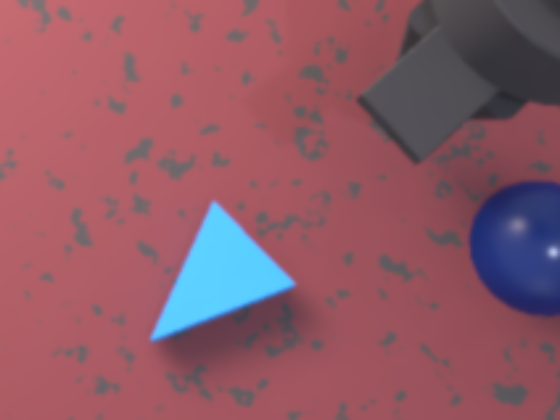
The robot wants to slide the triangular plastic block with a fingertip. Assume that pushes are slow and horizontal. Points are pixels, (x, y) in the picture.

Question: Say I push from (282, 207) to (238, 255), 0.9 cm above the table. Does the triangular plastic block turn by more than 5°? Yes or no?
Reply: No
